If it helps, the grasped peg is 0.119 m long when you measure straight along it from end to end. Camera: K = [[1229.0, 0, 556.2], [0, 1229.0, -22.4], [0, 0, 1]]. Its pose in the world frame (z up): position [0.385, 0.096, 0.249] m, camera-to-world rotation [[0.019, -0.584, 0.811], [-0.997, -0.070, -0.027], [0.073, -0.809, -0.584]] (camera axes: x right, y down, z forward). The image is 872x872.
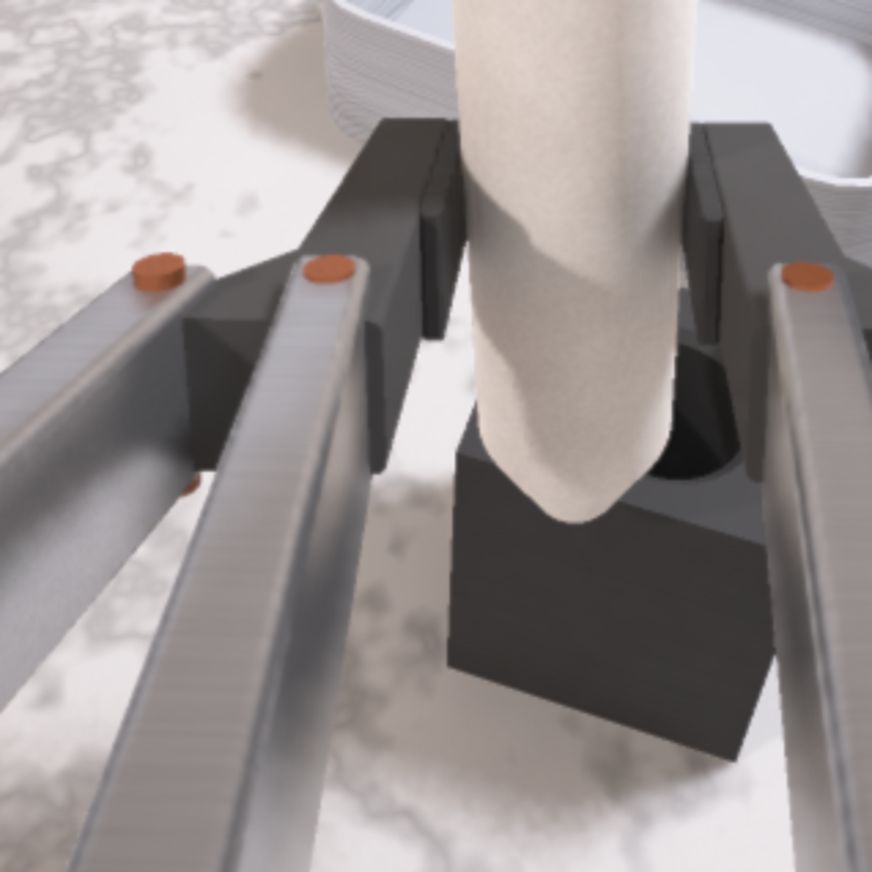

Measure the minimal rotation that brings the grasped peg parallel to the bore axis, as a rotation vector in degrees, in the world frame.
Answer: [5, -4, 0]
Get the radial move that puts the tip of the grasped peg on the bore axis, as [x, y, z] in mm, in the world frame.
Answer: [24.9, -17.2, 0.0]
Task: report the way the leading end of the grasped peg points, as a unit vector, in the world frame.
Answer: [-0.07, -0.08, -0.99]
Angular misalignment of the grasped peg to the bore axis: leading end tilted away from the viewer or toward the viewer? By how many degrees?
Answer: toward, 3 degrees
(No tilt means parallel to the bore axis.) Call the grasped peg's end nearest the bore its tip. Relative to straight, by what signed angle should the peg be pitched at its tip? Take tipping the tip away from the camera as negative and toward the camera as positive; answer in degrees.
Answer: -3°
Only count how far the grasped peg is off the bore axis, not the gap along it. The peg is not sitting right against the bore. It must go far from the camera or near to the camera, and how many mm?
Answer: Far from the camera, by 27.6 mm.
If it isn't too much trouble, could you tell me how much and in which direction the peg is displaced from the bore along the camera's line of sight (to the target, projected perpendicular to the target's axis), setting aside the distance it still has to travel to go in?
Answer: 27.6 mm toward the camera
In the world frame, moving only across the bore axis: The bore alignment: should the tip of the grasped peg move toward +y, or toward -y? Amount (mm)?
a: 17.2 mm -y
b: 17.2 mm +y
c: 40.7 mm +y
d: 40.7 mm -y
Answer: a
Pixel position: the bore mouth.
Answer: (670, 400)
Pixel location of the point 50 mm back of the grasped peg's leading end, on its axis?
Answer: (574, 231)
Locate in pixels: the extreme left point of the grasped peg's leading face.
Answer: (534, 478)
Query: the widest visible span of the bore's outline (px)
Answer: 162 px
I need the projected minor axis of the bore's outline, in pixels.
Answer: 134 px
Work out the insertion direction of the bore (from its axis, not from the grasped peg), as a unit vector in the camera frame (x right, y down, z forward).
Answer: [-0.07, 0.81, 0.58]
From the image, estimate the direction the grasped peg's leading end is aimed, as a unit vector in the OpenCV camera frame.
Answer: [0.01, 0.85, 0.53]
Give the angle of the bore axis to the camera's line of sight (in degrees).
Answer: 36 degrees
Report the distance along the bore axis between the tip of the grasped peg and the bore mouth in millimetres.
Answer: 13.1 mm
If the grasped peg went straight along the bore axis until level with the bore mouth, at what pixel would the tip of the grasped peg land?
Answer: (567, 534)
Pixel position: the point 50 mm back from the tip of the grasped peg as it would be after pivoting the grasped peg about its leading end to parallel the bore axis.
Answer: (607, 253)
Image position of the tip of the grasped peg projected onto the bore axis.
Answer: (680, 351)
